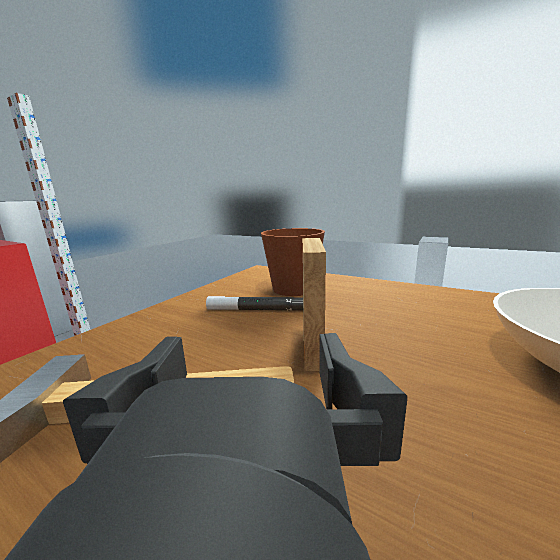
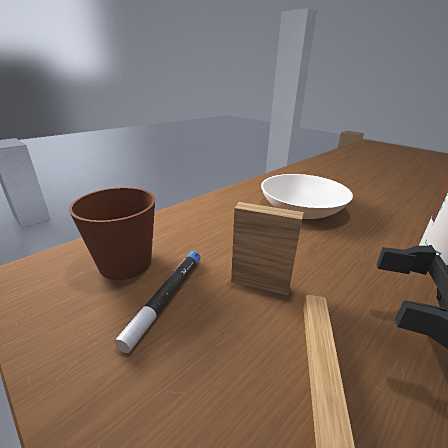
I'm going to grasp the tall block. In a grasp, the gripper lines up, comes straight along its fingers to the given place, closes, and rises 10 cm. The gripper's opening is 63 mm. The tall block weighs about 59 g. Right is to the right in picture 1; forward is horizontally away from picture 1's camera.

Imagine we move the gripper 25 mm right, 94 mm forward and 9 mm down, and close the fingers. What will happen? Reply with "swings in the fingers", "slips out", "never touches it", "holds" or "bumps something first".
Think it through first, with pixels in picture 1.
Open fingertips: (256, 299) and (334, 297)
Their height above the table: 55 mm
Way in: clear.
The fingers overlap it by 19 mm from their tips.
Width at the pads: 21 mm
Once gripped, the pads press on it head-on.
Weight: about 59 g
Center of mass: (312, 299)
The pads can hold that.
Answer: holds

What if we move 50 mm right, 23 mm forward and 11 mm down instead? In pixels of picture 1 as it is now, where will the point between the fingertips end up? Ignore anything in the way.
(346, 346)

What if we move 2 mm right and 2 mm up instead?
(254, 350)

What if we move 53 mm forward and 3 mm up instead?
(259, 304)

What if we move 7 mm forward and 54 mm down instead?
(259, 432)

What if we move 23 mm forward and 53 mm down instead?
(261, 410)

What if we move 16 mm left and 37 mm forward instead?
(231, 320)

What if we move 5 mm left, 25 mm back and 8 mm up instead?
(231, 373)

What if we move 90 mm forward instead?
(262, 290)
